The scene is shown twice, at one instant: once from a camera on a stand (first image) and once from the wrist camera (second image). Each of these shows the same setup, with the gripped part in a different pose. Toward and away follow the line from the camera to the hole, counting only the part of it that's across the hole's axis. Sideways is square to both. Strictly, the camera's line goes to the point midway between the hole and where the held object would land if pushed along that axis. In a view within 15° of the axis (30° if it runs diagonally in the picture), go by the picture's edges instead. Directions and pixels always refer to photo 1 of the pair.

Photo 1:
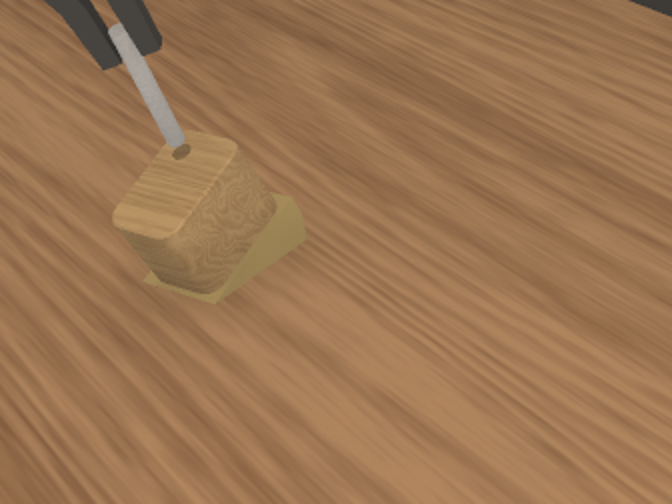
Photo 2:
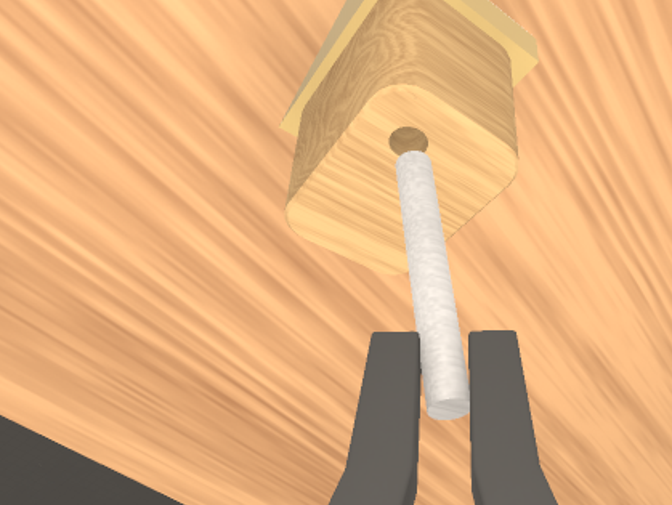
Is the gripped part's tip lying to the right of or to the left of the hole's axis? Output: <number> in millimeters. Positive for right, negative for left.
1.0
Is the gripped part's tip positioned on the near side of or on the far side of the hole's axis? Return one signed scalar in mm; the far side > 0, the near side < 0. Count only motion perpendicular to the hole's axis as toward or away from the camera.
-0.9

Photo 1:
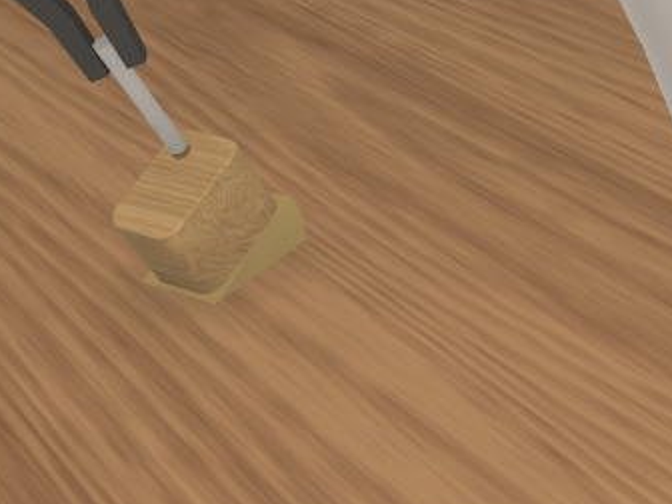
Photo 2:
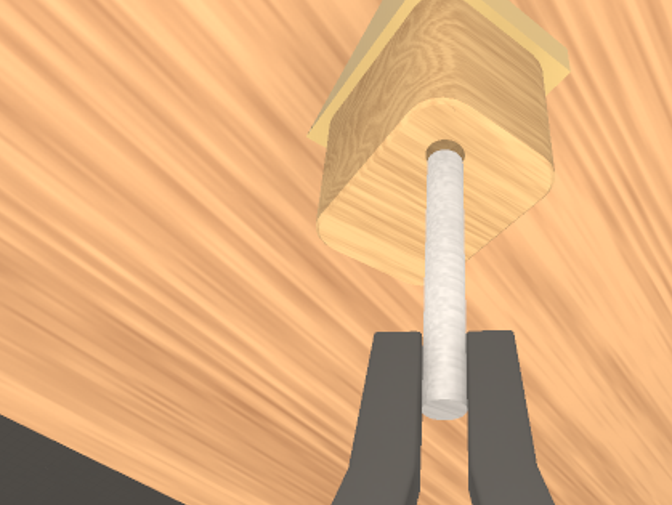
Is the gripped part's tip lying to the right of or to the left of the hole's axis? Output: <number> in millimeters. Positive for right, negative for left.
0.0
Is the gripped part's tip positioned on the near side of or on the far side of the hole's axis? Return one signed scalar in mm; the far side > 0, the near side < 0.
0.0

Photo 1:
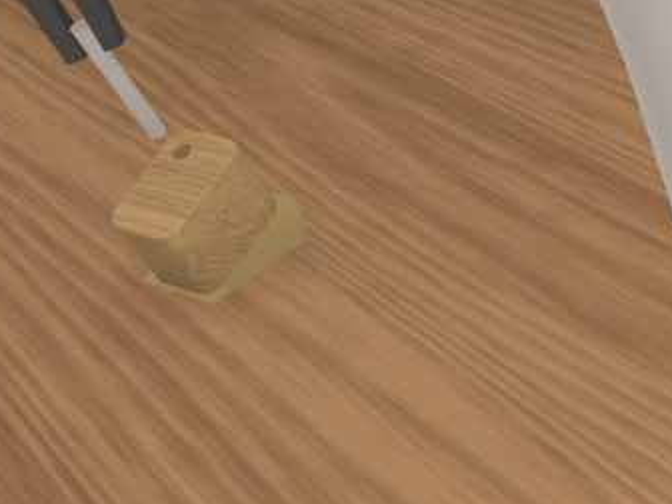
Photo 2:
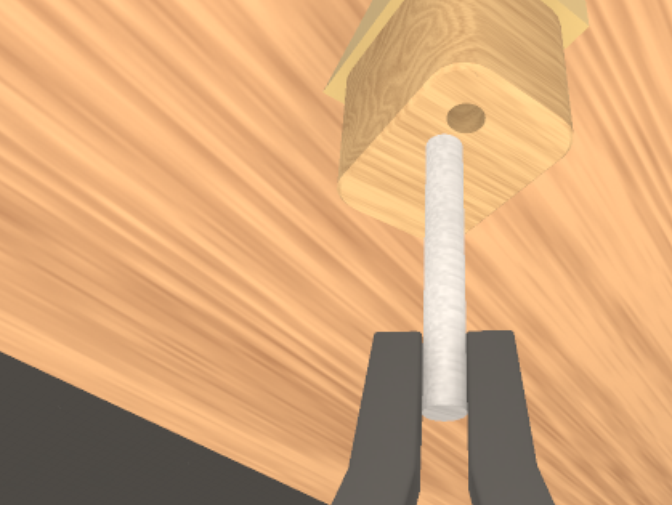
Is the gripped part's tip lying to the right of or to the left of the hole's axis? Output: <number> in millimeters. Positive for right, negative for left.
-3.4
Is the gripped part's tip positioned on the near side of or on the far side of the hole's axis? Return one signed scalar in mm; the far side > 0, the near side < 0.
4.8

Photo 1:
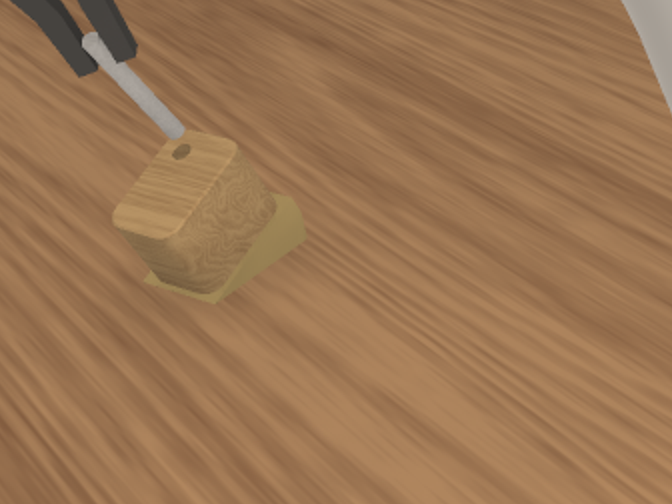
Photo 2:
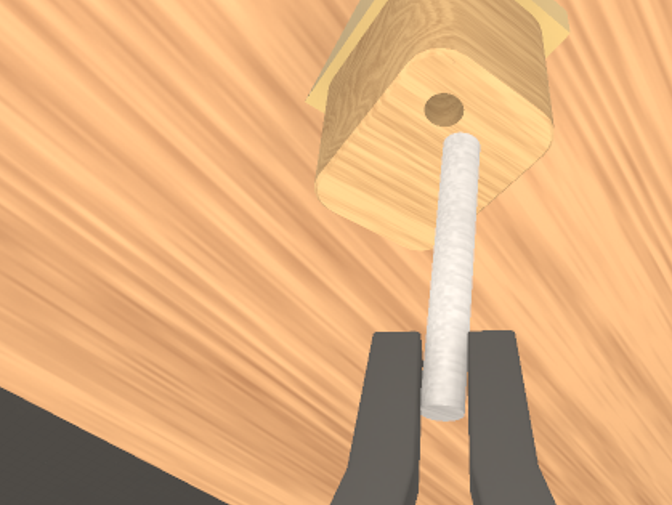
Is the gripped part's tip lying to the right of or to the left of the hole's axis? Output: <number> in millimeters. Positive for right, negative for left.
3.4

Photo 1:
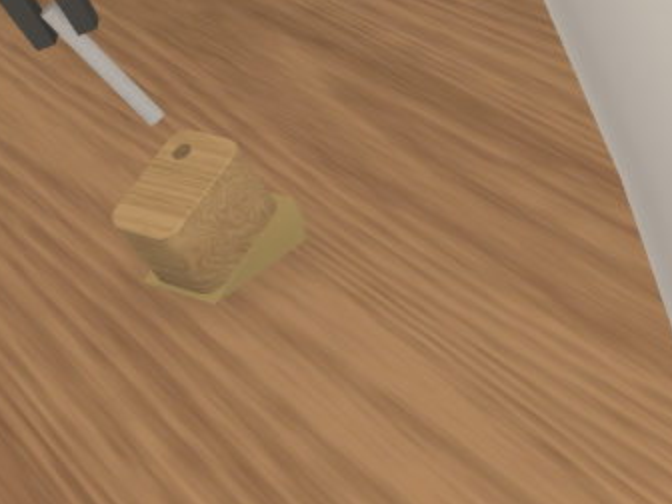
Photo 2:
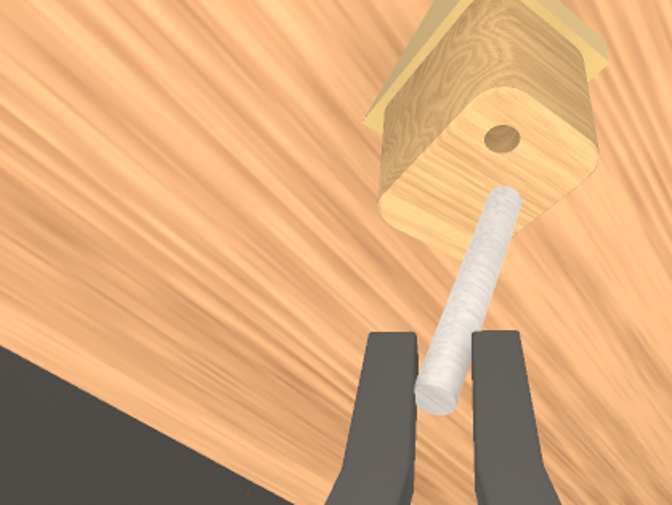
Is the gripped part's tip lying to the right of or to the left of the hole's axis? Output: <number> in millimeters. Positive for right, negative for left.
-0.3
